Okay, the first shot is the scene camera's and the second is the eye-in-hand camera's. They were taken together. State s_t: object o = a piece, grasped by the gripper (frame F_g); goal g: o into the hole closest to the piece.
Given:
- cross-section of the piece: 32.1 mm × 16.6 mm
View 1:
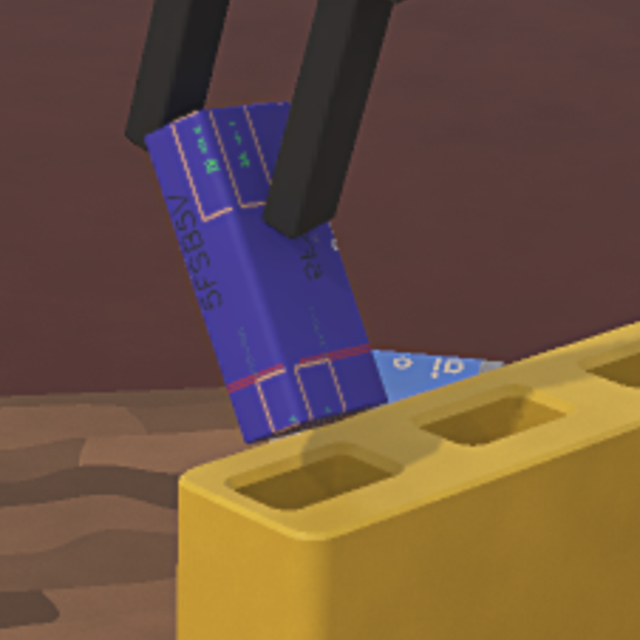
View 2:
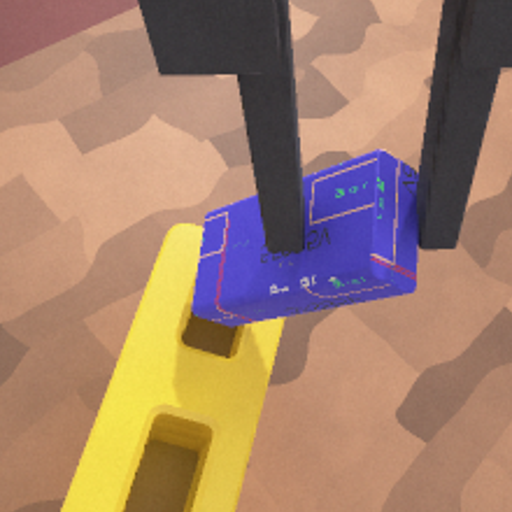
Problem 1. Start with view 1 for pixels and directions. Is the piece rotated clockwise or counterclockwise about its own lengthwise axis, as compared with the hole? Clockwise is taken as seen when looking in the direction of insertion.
counterclockwise

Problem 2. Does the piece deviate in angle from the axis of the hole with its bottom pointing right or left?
right

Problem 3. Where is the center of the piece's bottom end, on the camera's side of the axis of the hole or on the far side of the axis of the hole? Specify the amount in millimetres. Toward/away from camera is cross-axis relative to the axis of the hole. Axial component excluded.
camera's side, 5 mm

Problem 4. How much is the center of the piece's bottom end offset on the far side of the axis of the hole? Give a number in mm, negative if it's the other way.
-5

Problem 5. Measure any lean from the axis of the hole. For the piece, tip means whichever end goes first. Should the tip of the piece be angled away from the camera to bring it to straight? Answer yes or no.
yes

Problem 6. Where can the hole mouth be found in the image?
(315, 475)

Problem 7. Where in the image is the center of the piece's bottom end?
(318, 423)

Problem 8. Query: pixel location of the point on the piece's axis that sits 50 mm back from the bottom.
(241, 191)

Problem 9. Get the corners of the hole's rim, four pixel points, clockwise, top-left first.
(228, 482), (343, 443), (401, 468), (285, 508)

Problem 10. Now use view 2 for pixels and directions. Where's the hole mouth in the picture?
(223, 301)

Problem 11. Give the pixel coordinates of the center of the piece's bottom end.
(220, 269)

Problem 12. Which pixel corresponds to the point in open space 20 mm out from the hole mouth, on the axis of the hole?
(233, 274)

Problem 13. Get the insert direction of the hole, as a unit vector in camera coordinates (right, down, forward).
[-0.28, 0.45, 0.85]

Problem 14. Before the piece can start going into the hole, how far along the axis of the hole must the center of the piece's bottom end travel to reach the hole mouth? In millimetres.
14 mm

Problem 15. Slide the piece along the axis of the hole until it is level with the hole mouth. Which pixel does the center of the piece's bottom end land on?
(213, 288)

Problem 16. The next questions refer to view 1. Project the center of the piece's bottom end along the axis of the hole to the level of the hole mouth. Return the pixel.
(316, 485)

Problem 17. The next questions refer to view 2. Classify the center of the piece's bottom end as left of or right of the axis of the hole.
left

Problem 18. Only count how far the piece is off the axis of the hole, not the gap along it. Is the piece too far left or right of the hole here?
left
